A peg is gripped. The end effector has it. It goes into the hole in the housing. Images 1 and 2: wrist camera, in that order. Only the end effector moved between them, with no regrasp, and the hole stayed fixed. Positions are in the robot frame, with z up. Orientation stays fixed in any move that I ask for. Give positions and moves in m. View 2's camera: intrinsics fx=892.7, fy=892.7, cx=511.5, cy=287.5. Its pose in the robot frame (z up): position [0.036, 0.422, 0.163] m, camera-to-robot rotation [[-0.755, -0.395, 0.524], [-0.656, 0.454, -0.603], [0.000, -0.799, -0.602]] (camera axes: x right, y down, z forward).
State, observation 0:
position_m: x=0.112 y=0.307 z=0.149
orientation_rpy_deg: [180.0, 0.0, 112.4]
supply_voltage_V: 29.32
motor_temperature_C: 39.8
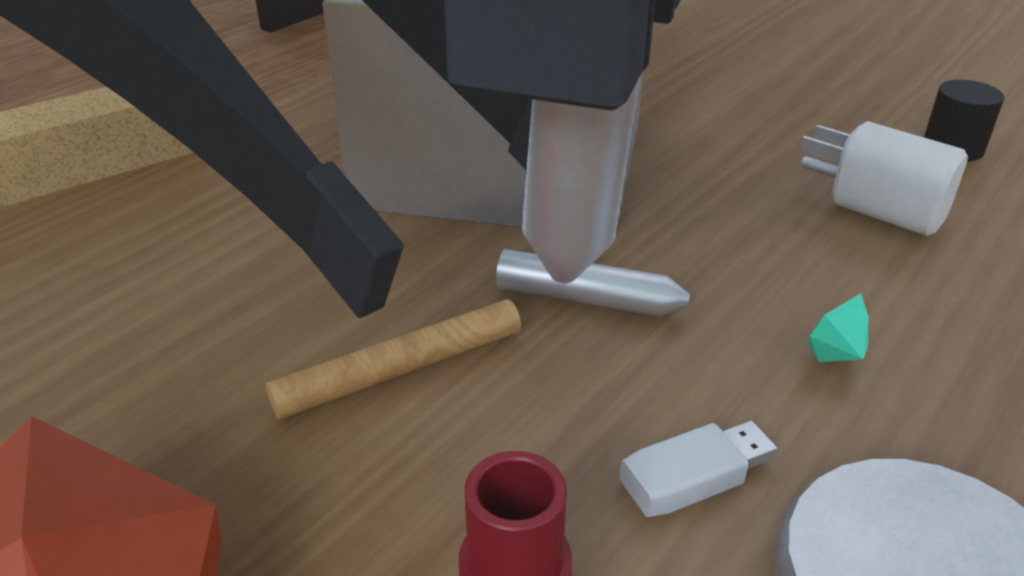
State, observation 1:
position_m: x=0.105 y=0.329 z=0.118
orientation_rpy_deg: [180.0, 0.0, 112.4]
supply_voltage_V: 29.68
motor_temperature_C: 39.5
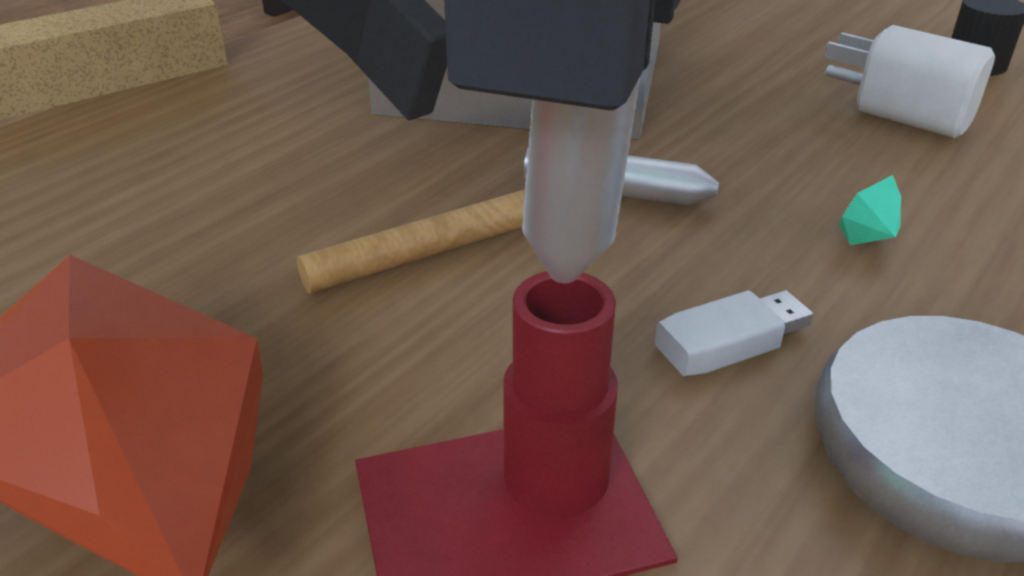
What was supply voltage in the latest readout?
29.68 V
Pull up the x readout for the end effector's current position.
0.105
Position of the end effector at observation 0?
x=0.112 y=0.307 z=0.149
